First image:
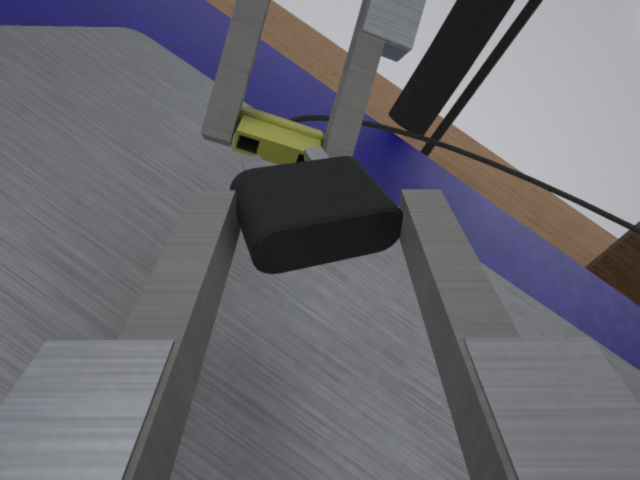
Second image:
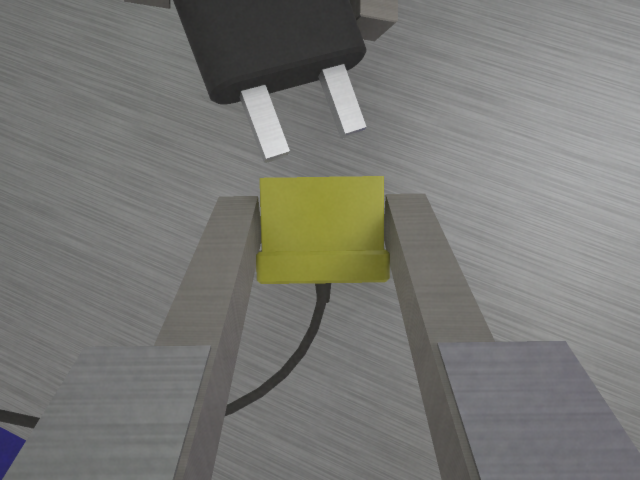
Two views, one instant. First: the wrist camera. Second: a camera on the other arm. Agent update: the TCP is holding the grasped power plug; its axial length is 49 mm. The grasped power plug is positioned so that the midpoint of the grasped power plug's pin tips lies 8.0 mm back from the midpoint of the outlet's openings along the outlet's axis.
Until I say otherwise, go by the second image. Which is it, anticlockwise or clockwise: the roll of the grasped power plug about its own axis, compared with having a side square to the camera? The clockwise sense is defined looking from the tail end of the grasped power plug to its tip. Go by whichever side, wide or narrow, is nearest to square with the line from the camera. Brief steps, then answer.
Across its tip, its midline runs from (265, 162) to (364, 130)
Square to the camera, that would run from (265, 165) to (368, 126)
So it's rolled about 20° anticlockwise
Answer: anticlockwise
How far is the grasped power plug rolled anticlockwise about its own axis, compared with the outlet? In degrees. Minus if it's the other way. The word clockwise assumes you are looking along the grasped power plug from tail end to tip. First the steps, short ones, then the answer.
Across its tip, its midline runs from (265, 162) to (364, 130)
Matched to the outlet, that would run from (265, 165) to (368, 126)
So it's rolled about 18° anticlockwise
Answer: 18
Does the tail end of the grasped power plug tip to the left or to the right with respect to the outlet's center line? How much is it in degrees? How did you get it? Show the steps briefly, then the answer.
Tip at (316, 146)
30 mm back along its center line: (275, 33)
If it were straight, that would be at (314, 24)
The difference has a component of 39.4 px to the left
At about 3.96 px/mm, that's 39.4 / 3.96 = 9.9 mm
Its tail end leans asin(9.9 / 30) = 19° that way, so its tip points to the right
Answer: left, 19°
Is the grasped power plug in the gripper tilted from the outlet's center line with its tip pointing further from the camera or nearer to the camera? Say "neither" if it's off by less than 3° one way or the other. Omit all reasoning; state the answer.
neither
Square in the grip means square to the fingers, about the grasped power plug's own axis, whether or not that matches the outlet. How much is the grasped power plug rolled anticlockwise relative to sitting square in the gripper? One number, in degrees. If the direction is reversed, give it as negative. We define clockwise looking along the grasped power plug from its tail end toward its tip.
-3
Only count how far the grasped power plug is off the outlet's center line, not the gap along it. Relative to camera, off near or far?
Near
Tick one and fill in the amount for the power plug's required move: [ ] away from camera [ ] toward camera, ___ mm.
Away from camera, 2.5 mm
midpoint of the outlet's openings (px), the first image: (277, 153)
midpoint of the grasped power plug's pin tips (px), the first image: (281, 156)
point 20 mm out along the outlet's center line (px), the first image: (274, 176)
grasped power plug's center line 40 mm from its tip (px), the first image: (321, 223)
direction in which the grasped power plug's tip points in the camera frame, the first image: [-0.34, -0.60, 0.72]
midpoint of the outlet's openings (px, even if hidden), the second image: (321, 177)
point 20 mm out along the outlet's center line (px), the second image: (320, 100)
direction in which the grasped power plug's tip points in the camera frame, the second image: [0.35, 0.94, 0.06]
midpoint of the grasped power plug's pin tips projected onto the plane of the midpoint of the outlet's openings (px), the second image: (317, 177)
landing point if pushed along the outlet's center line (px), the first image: (282, 148)
